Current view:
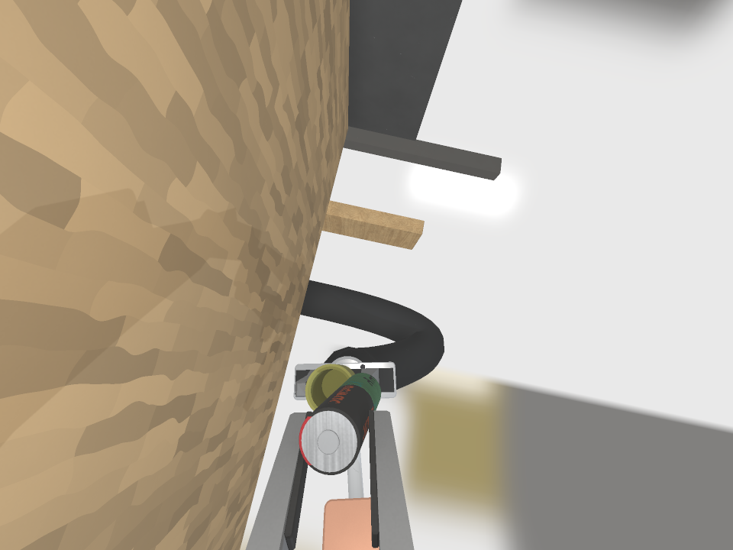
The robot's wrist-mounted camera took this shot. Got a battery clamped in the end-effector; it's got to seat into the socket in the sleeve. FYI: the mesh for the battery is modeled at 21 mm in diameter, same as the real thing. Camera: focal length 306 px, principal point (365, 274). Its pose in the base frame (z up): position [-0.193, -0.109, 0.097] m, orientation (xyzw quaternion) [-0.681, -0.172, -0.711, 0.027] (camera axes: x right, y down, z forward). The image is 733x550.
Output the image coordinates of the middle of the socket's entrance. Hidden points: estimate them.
(330, 389)
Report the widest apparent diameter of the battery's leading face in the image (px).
40
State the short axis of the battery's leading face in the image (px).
37
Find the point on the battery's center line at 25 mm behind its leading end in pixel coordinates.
(354, 404)
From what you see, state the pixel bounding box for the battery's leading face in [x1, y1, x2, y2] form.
[343, 372, 381, 412]
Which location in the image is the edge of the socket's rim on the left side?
(310, 389)
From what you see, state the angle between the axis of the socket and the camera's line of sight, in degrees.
7
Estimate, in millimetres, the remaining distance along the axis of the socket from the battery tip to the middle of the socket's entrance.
Hard to tell when looking along the axis: roughly 0 to 10 mm. A side view would help.
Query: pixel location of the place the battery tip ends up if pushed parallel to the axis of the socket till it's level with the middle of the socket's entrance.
(362, 392)
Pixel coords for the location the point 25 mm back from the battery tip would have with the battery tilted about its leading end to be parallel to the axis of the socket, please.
(361, 396)
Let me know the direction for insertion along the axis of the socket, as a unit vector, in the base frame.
[1.00, 0.00, 0.08]
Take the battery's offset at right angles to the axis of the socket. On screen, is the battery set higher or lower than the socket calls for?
lower
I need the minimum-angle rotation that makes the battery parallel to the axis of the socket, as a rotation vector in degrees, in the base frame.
[1, 7, -10]
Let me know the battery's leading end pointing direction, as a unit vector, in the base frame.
[0.97, 0.17, 0.19]
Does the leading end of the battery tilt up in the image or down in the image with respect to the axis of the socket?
up
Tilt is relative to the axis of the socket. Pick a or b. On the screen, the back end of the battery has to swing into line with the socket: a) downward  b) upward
b
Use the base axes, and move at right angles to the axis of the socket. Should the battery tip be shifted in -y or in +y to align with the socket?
-y
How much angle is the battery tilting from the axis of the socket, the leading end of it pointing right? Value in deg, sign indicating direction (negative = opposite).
8
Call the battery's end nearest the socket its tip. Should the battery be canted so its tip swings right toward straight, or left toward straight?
Left
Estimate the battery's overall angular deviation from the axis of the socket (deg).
12
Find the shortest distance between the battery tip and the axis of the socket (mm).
18
